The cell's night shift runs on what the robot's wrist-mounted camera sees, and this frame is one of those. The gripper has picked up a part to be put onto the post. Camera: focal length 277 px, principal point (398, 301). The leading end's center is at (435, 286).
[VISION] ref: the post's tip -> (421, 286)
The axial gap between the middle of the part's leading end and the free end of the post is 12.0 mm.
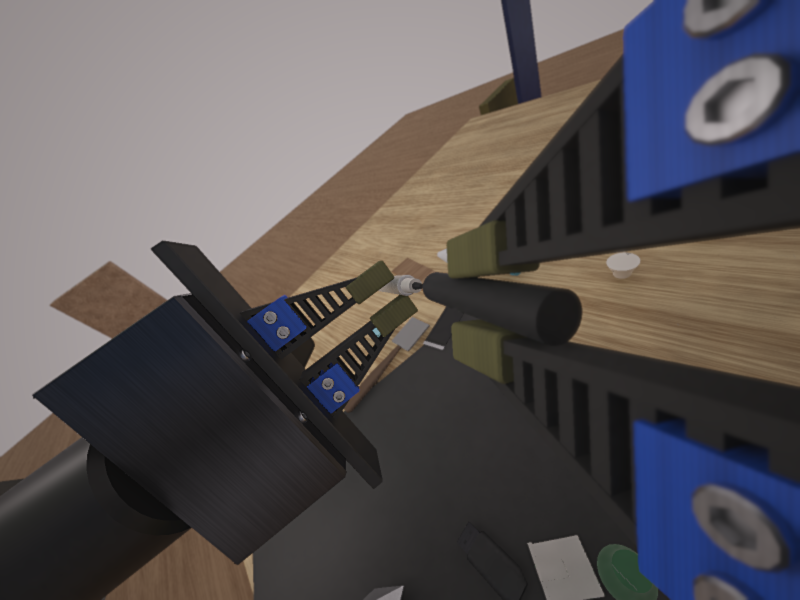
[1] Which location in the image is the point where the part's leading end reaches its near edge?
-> (422, 286)
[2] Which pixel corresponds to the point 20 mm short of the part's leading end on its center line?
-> (468, 295)
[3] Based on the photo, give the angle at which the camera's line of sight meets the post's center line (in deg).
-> 20
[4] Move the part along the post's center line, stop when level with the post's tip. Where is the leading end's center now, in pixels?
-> (422, 286)
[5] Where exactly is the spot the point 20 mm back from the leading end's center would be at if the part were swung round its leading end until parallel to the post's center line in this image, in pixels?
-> (466, 288)
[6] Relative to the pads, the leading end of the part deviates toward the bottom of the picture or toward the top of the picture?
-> up
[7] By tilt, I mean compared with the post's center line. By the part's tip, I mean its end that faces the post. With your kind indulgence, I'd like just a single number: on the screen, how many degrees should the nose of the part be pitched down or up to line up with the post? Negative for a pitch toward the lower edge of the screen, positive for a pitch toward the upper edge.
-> -5°
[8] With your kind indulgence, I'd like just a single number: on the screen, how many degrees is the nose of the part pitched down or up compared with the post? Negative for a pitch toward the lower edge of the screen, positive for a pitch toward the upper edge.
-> +5°
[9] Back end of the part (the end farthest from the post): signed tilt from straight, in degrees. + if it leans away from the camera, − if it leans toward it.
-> 2°
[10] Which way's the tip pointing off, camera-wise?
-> Toward the camera.
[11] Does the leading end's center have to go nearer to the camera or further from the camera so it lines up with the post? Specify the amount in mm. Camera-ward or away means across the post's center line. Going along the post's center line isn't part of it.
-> 0.4 mm nearer
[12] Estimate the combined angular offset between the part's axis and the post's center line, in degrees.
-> 5
